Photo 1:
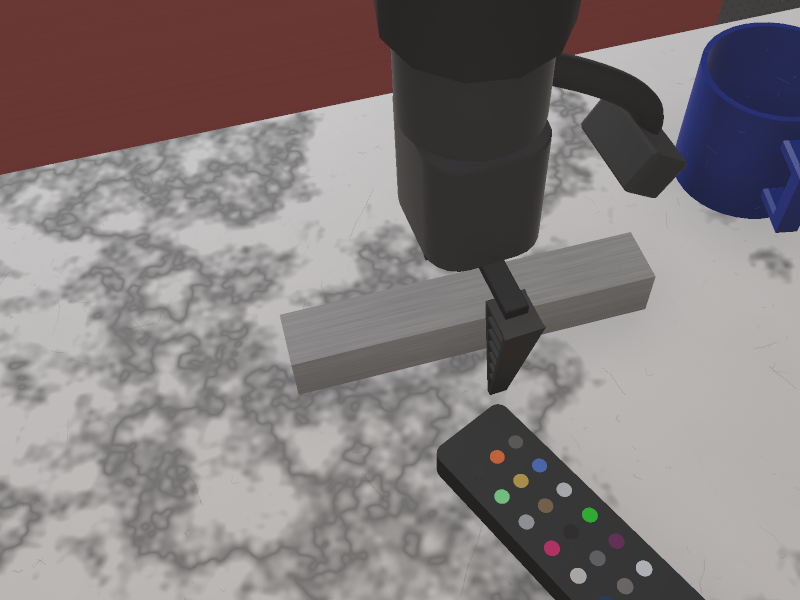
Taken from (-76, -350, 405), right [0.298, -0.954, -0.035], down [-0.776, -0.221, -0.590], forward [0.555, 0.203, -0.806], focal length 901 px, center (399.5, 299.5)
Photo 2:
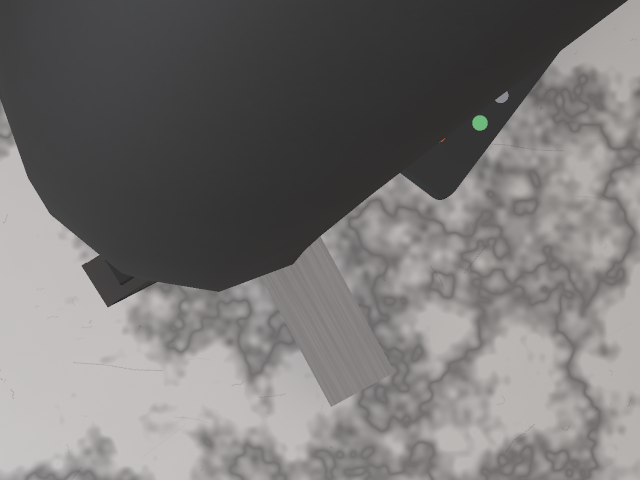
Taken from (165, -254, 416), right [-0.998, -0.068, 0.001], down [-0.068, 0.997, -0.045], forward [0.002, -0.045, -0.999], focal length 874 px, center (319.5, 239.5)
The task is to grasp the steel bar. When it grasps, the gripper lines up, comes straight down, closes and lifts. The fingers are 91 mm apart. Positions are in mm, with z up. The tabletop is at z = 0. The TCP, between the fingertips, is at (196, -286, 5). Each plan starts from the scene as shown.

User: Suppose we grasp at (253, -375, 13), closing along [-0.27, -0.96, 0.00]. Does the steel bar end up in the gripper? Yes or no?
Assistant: No

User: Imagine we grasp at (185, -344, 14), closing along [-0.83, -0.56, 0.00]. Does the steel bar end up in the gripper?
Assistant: No

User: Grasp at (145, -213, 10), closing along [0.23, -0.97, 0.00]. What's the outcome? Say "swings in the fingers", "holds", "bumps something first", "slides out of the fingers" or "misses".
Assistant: bumps something first

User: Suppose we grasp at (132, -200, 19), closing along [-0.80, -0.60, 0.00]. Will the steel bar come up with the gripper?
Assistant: No.

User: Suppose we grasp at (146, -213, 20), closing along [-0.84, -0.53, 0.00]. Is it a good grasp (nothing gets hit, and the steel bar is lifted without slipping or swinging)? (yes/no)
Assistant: no

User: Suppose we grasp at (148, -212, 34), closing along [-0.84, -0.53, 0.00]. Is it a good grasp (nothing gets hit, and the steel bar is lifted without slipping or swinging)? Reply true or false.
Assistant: false

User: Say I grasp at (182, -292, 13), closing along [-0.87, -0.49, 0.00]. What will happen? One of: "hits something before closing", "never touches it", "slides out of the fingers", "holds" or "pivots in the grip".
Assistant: hits something before closing

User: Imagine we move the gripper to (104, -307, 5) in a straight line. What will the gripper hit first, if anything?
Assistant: The remote

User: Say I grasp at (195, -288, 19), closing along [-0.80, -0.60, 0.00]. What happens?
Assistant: It's held firmly, and lifts cleanly.

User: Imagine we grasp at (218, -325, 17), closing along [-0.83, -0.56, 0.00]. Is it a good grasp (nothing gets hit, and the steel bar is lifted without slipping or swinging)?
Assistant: No.

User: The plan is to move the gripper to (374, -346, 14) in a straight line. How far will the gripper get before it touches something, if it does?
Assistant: About 43 mm
